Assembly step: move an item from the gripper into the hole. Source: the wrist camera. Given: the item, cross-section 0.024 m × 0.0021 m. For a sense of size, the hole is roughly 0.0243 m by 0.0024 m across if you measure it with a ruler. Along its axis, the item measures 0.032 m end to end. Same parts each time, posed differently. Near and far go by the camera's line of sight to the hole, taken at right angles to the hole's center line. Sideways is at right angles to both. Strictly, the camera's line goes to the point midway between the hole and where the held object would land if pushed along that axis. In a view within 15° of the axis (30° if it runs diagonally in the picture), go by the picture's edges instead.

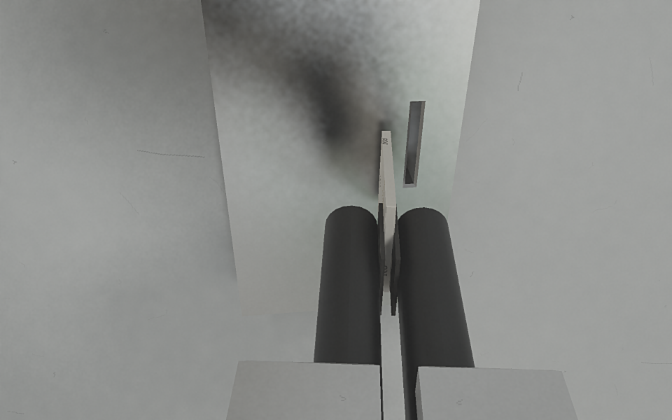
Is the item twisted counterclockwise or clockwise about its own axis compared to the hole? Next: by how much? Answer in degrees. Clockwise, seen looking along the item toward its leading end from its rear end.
0 deg
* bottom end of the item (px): (383, 171)
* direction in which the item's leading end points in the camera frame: [0.04, -0.59, 0.81]

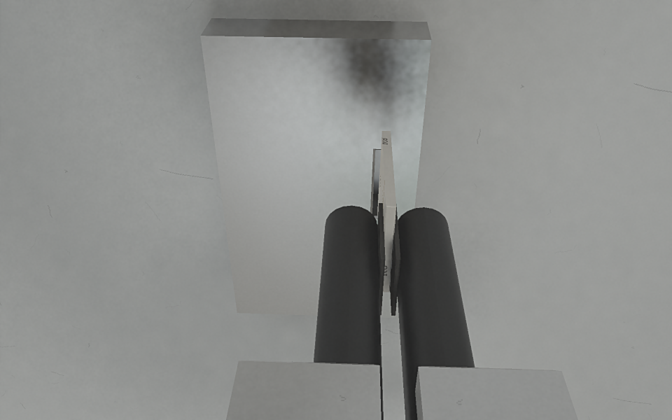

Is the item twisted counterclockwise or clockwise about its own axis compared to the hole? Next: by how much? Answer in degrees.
0 deg
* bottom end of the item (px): (383, 171)
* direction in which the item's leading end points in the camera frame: [0.04, -0.59, 0.81]

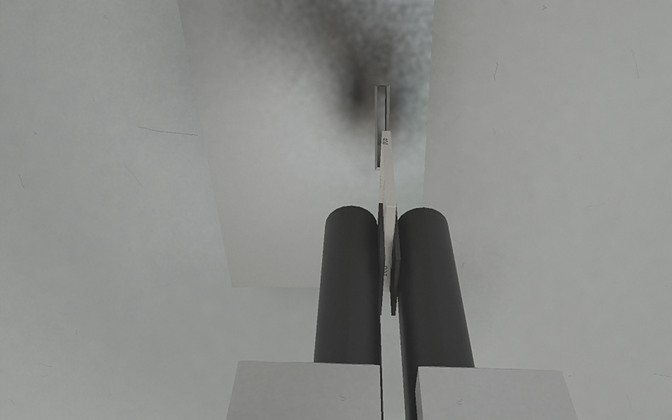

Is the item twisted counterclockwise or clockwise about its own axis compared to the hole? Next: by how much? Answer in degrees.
clockwise, 2 deg
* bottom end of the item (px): (383, 171)
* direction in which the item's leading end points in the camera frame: [0.04, -0.59, 0.81]

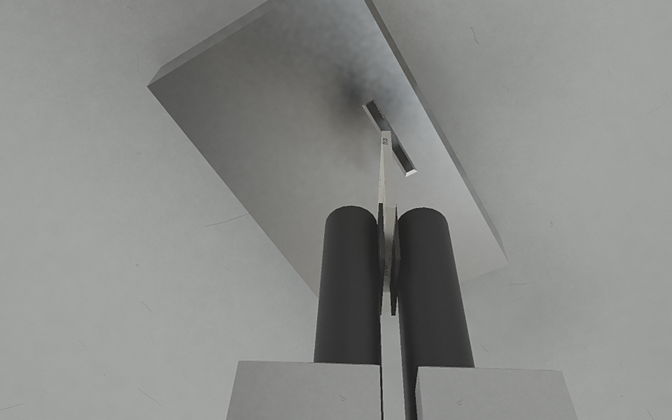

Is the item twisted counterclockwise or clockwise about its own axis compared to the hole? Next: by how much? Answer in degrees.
clockwise, 31 deg
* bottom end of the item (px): (383, 171)
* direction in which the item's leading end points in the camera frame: [0.04, -0.59, 0.81]

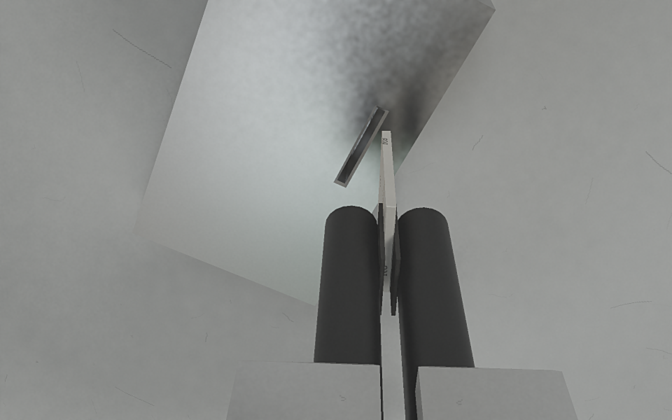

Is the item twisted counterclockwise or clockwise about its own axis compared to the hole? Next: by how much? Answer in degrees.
counterclockwise, 24 deg
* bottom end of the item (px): (383, 171)
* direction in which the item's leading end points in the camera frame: [0.04, -0.59, 0.81]

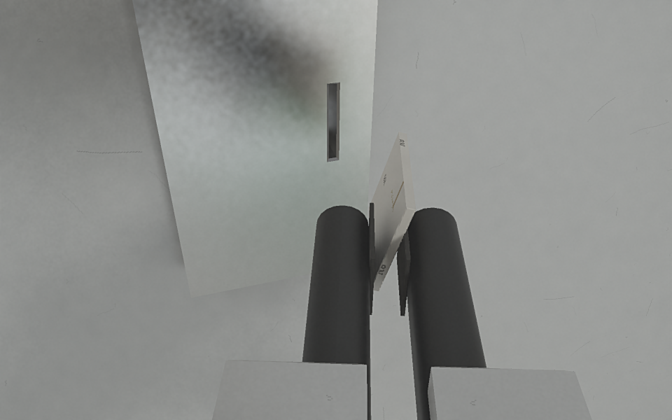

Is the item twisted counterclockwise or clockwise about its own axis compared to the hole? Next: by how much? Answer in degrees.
clockwise, 16 deg
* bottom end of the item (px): (387, 171)
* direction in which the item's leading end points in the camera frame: [0.04, -0.59, 0.81]

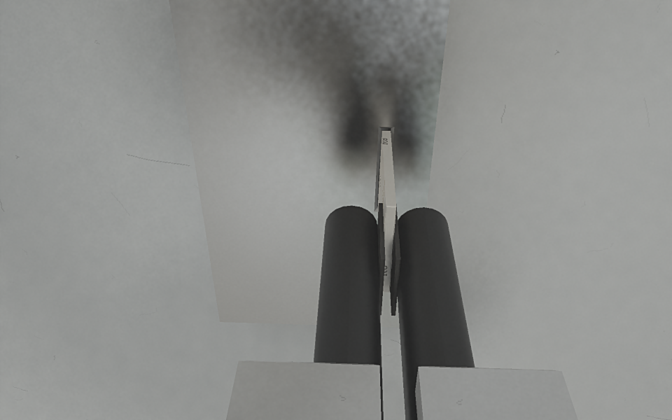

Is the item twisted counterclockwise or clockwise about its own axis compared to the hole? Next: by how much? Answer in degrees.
0 deg
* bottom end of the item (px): (383, 171)
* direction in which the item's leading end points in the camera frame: [0.04, -0.59, 0.81]

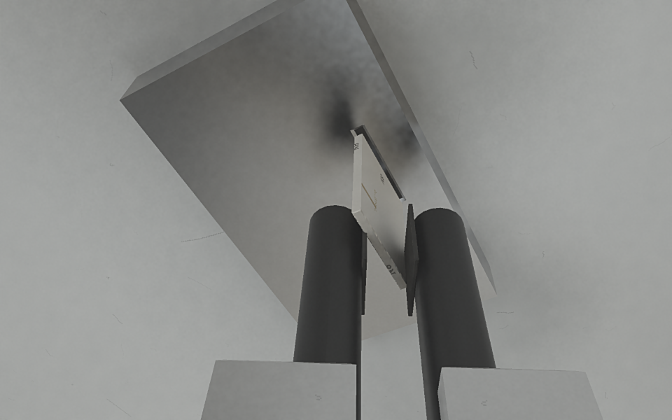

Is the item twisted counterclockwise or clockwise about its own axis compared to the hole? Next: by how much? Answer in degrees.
0 deg
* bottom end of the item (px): (379, 171)
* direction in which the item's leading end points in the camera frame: [0.04, -0.59, 0.81]
